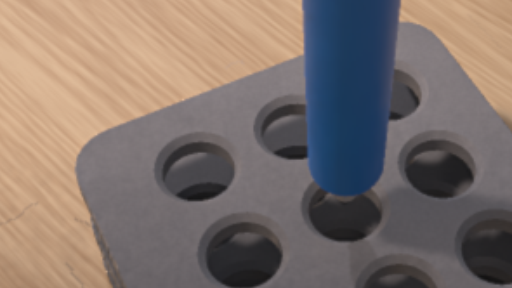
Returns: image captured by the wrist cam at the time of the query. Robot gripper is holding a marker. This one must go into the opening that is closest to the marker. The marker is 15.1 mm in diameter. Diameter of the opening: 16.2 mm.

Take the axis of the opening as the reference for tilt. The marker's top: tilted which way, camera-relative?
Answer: Toward the camera.
